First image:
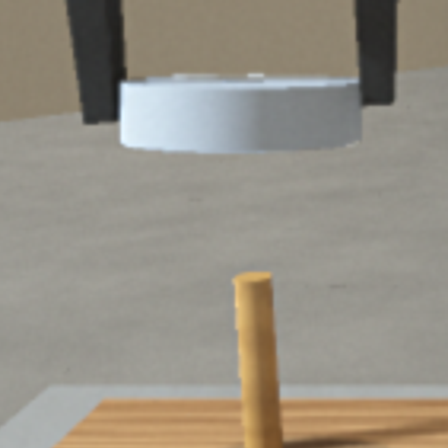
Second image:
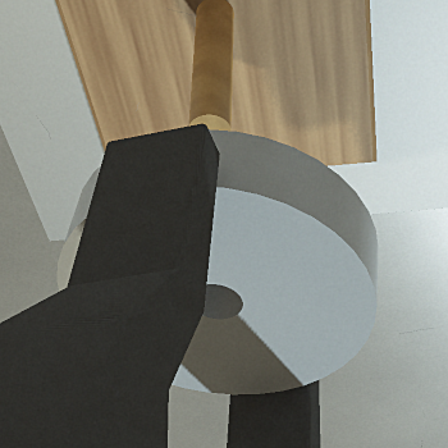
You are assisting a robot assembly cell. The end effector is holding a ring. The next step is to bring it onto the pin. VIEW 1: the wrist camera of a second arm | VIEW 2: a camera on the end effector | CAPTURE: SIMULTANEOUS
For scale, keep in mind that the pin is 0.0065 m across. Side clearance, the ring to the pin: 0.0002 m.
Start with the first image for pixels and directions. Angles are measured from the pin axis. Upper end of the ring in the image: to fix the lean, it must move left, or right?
left
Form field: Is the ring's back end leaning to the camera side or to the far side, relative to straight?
The back end leans 5° to the far side.
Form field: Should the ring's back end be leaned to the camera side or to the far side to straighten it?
The back end should be leaned 5° to the camera side.
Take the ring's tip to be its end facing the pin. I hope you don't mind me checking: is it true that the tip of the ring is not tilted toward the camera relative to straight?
No
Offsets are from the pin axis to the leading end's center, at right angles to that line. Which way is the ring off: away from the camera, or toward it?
toward
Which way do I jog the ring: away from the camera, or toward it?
away
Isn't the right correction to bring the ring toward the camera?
No
